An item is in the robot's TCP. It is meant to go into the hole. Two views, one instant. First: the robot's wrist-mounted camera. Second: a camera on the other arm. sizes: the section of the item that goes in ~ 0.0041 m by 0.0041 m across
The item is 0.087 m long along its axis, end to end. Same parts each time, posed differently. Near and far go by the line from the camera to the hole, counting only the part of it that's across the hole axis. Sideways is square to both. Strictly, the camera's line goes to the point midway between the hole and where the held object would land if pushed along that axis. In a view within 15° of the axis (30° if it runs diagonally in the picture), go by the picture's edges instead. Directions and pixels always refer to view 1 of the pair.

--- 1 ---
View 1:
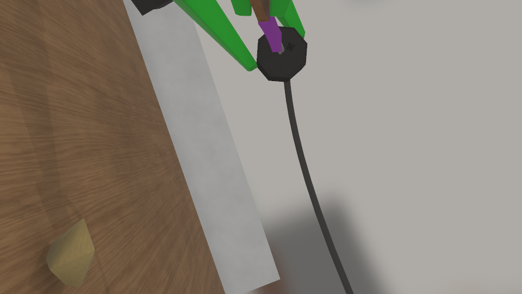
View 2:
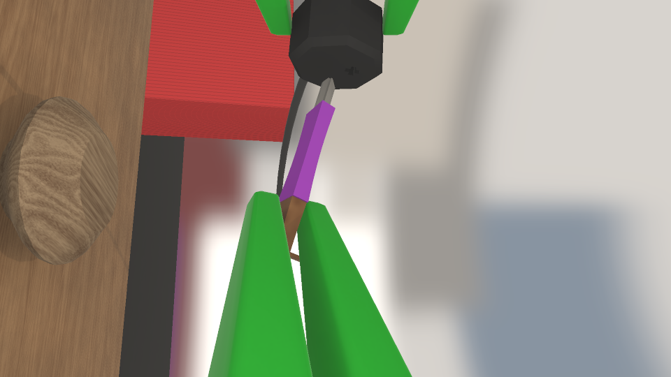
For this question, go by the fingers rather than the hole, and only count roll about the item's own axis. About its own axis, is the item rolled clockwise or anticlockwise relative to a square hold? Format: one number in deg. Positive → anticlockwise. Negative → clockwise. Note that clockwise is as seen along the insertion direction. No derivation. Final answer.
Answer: -1
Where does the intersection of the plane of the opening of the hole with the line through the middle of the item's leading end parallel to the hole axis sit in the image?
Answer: [280, 53]

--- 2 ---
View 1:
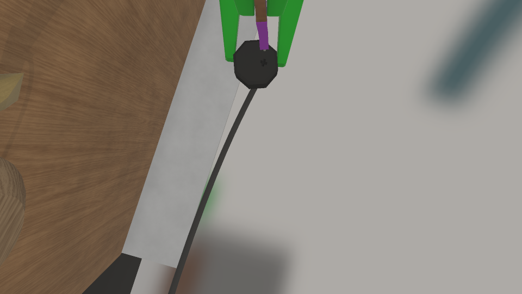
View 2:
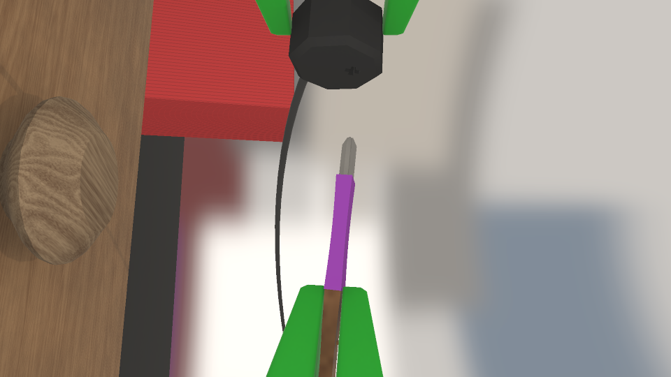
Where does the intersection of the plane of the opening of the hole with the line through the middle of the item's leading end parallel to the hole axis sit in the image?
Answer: [264, 60]

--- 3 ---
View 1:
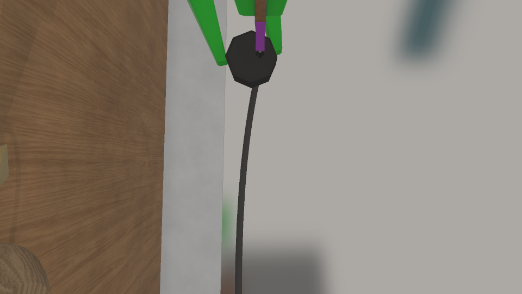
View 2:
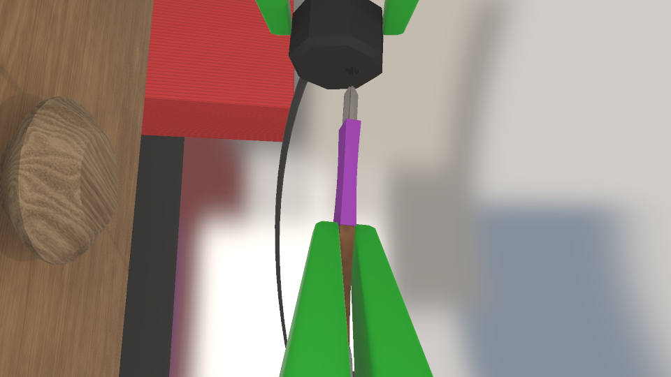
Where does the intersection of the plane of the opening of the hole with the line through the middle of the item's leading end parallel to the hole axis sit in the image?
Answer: [259, 53]

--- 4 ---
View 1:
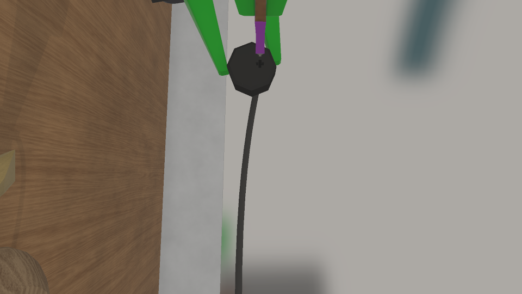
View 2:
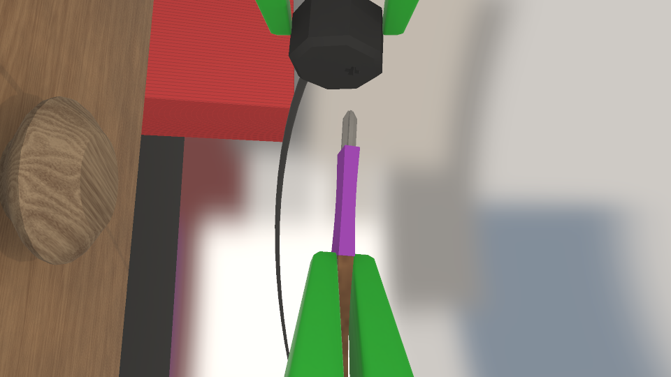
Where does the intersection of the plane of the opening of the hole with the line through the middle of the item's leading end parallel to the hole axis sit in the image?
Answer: [259, 63]

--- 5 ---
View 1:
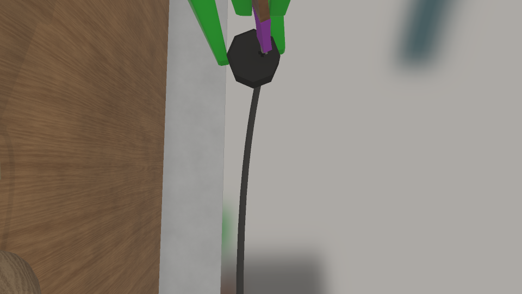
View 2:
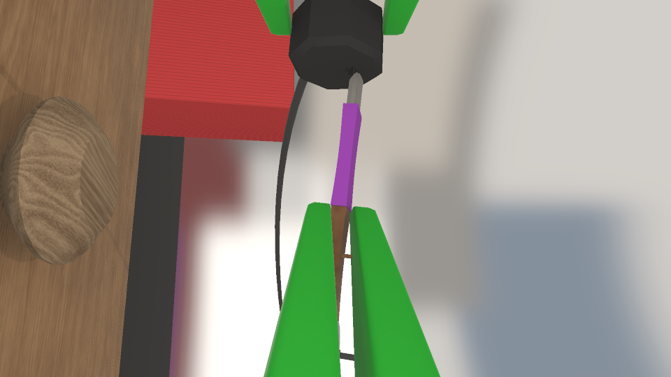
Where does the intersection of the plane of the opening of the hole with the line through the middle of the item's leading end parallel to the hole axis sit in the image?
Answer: [265, 52]

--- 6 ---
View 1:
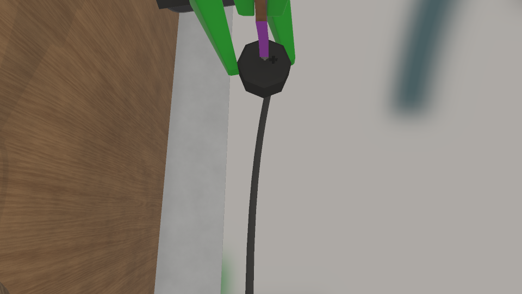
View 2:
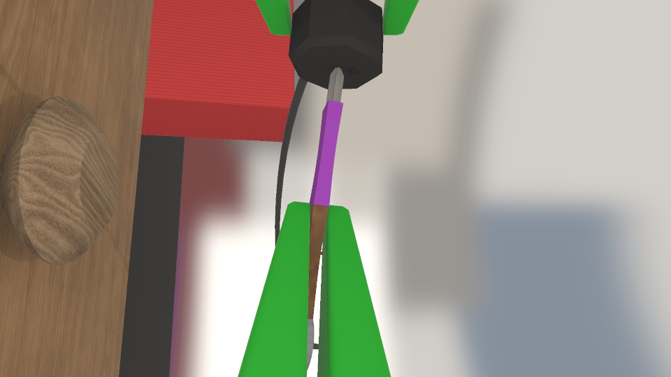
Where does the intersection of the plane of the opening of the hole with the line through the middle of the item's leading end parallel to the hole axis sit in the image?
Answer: [265, 59]
